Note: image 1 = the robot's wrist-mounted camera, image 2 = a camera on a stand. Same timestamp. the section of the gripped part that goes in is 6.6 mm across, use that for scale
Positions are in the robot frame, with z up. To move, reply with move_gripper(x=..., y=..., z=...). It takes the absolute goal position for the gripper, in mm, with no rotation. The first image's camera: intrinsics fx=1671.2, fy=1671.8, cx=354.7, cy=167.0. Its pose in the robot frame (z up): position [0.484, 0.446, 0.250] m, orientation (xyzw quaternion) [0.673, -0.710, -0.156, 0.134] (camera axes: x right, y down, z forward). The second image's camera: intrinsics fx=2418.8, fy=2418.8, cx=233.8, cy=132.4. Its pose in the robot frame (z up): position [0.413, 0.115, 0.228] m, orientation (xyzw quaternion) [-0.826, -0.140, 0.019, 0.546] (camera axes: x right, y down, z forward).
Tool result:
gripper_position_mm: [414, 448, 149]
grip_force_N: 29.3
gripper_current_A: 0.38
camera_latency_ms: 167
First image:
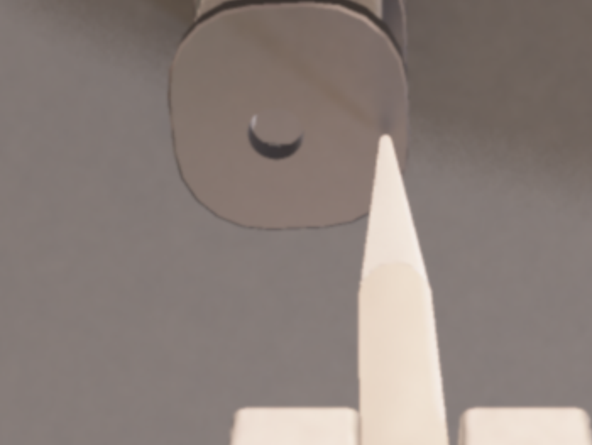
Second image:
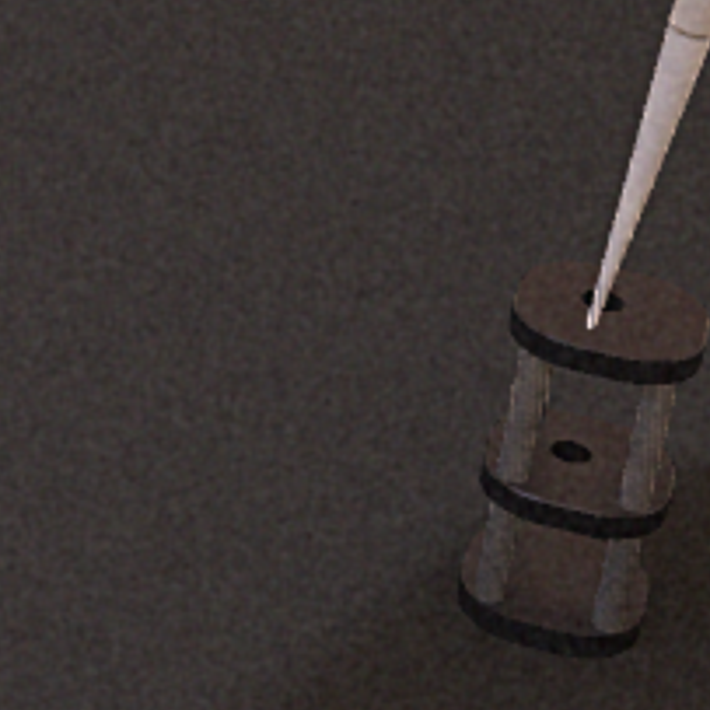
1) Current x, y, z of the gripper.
[414, 448, 149]
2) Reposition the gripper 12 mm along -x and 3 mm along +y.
move_gripper(x=402, y=451, z=149)
